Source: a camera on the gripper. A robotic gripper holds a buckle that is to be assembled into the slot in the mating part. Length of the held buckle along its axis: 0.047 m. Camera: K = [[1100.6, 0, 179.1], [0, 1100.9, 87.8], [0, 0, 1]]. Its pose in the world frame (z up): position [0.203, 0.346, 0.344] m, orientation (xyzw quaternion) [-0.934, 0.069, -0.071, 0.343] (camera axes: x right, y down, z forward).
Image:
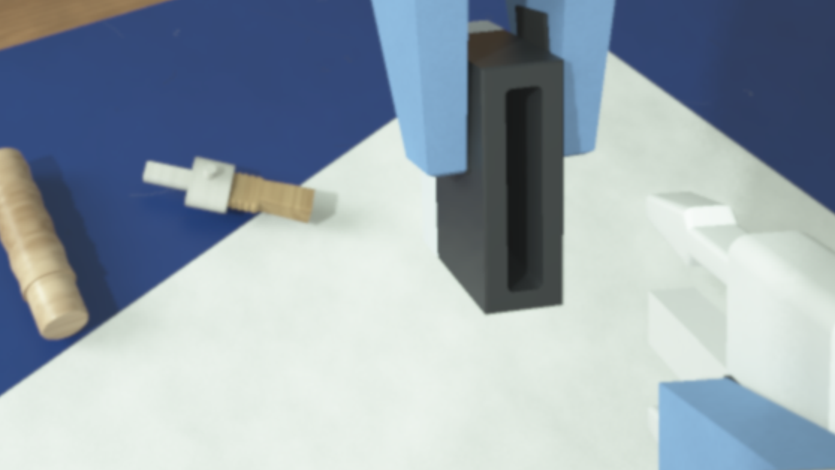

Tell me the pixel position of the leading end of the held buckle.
[670, 313]

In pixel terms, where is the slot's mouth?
[524, 191]

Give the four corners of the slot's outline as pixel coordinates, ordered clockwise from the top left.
[504, 89], [542, 85], [543, 288], [507, 293]

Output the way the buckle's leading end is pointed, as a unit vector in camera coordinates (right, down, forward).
[0.04, -0.20, 0.98]

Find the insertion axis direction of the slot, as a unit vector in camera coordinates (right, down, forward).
[-0.10, -0.24, 0.96]

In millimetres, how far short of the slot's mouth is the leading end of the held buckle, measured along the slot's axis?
47 mm

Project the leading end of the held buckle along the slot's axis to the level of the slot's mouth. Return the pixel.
[524, 191]

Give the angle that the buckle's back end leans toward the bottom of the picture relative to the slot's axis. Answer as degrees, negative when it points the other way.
-3

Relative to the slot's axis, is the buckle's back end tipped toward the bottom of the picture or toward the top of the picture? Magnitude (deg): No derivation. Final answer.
up, 3°

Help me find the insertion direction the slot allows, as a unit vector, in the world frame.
[0.10, 0.81, -0.58]

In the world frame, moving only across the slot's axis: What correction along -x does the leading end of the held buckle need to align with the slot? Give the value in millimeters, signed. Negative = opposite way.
0

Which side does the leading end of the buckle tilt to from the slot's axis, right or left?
right

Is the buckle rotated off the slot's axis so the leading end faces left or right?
right

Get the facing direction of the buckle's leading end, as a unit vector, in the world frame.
[0.23, 0.76, -0.61]

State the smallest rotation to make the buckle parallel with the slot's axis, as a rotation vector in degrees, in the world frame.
[3, 4, 7]
